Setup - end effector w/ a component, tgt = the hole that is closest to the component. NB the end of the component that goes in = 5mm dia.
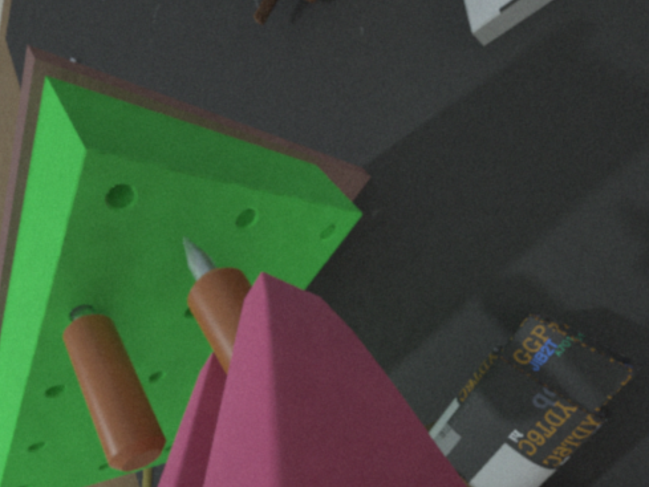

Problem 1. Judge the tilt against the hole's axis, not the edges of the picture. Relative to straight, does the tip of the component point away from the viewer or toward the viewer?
toward

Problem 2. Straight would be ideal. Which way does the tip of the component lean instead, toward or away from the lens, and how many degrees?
Toward the lens, 2.7°

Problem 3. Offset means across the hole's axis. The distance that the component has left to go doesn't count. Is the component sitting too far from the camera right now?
Yes

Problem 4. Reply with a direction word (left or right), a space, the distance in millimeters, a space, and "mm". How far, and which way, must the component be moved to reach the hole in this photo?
left 7 mm

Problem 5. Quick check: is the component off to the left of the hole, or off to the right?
It's off to the right.
